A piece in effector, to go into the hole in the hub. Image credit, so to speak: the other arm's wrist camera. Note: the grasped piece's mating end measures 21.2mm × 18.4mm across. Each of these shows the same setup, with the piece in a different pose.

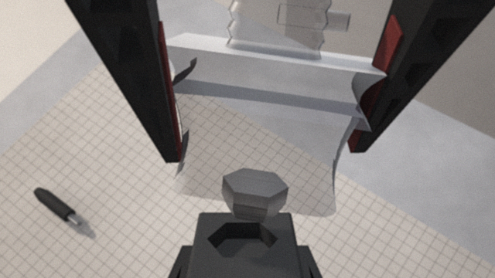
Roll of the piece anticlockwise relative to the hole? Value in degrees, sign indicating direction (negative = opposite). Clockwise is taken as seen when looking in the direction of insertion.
-8
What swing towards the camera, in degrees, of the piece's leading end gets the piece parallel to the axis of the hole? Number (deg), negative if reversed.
0
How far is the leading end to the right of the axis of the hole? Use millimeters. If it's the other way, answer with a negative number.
3.1
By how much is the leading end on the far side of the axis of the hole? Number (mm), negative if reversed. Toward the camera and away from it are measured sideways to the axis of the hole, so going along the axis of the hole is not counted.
-0.2
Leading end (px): [251, 209]
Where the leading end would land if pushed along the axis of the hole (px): [251, 239]

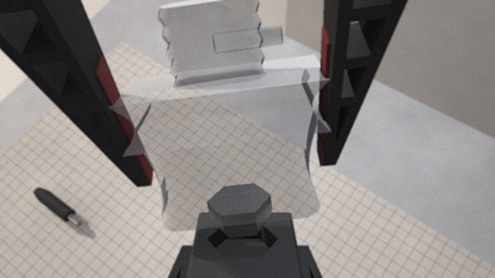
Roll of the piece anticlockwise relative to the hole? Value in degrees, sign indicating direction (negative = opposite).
0
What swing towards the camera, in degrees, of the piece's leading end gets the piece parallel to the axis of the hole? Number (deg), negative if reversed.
3
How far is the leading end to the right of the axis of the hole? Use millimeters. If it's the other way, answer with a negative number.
0.0
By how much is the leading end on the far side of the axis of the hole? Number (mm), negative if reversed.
1.9
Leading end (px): [242, 223]
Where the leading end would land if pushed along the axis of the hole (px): [242, 235]

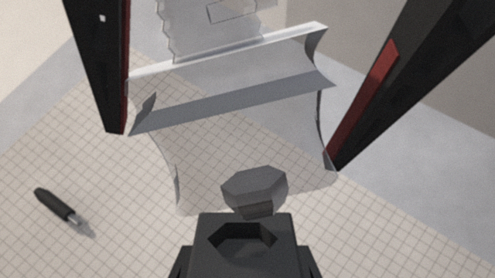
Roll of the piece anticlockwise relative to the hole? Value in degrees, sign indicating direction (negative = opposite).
-2
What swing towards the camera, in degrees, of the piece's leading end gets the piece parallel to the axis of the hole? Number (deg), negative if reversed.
-2
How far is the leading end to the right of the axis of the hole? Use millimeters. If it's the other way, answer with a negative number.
5.7
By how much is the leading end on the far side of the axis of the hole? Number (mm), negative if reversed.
-0.5
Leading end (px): [259, 207]
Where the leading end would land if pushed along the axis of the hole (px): [259, 239]

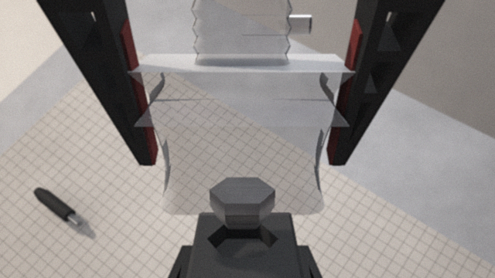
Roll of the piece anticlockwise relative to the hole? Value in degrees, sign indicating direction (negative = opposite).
0
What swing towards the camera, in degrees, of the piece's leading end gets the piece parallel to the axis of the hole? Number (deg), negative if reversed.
0
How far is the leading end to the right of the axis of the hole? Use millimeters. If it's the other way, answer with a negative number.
0.0
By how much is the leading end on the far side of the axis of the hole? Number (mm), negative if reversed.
0.0
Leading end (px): [242, 217]
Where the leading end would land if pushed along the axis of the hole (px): [242, 238]

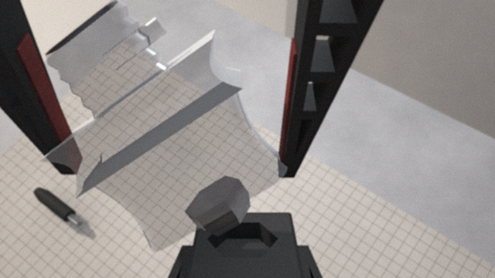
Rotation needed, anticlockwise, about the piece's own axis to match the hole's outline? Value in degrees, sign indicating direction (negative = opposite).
-2
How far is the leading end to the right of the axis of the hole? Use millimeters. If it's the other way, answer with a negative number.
-4.5
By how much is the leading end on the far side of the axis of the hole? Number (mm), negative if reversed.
-0.6
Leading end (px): [228, 218]
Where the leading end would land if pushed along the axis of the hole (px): [229, 239]

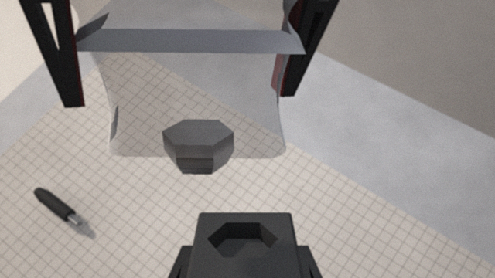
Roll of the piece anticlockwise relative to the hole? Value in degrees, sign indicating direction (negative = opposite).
-2
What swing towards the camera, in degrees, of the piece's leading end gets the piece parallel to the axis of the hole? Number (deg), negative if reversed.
5
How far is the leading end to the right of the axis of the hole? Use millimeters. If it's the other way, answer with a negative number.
-13.0
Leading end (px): [200, 162]
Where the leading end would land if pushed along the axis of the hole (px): [204, 238]

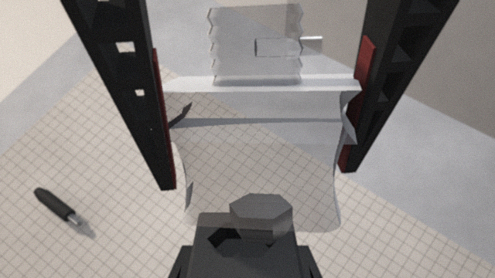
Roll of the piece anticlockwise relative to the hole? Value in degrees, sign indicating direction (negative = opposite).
-11
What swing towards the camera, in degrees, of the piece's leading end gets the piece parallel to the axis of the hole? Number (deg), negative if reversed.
-3
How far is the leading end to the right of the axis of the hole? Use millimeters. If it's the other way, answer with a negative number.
6.4
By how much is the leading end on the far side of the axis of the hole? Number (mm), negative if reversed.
-0.2
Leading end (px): [261, 232]
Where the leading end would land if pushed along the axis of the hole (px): [261, 239]

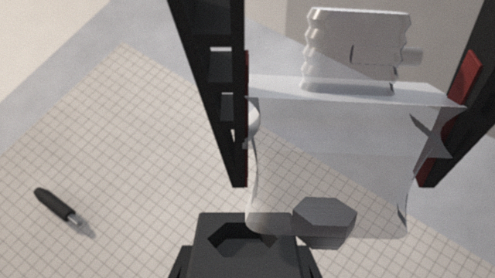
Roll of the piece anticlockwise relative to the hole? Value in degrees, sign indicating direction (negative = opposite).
0
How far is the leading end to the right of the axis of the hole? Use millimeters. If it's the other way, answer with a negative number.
26.5
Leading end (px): [320, 237]
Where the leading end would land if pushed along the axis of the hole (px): [320, 241]
